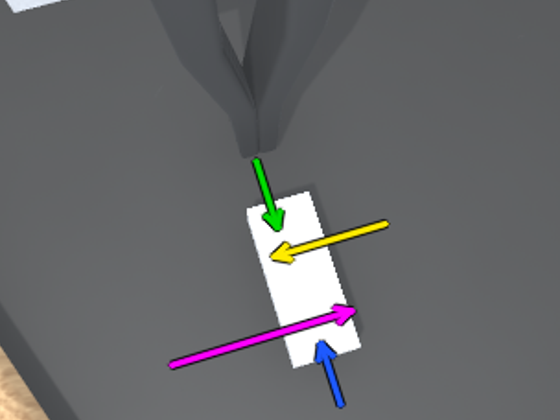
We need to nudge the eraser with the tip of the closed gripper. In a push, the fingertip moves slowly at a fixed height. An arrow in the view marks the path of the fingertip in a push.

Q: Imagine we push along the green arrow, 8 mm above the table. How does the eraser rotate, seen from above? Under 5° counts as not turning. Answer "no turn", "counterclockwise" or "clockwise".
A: no turn
